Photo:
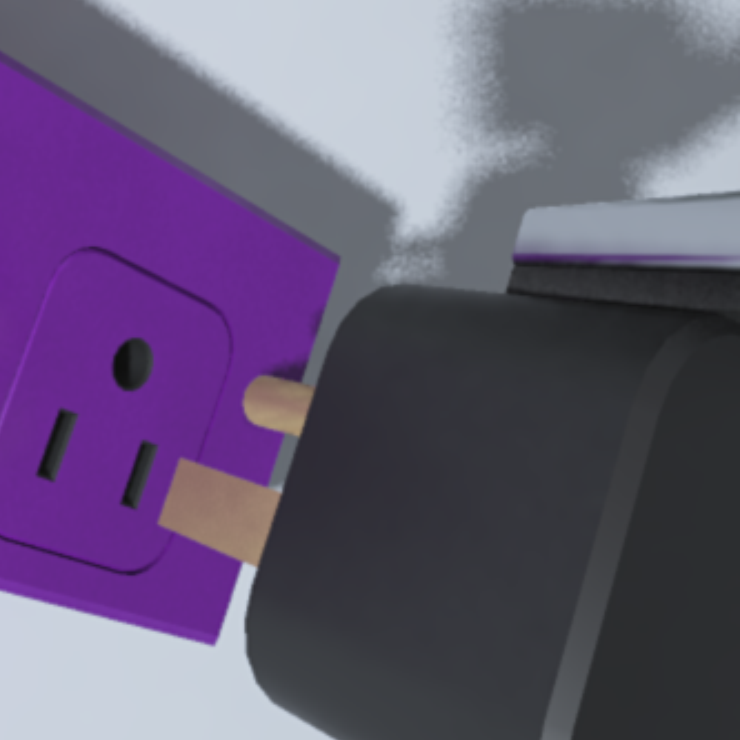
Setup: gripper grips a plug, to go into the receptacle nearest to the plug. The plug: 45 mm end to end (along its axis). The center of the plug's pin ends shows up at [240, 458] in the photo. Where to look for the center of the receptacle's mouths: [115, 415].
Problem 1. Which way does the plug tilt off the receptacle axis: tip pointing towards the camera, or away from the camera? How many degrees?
Away, 7 deg
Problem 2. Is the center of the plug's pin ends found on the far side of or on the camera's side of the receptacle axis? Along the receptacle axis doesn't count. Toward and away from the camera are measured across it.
Camera's side
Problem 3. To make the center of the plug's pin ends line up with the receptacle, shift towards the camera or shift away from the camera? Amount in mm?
Away, 1.2 mm
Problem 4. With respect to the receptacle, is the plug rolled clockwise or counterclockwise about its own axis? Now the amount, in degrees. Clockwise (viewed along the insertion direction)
0 deg
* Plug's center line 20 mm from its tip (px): [400, 510]
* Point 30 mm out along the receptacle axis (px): [332, 486]
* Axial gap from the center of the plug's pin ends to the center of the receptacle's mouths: 19.9 mm
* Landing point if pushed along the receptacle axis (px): [106, 414]
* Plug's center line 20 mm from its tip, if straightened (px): [419, 517]
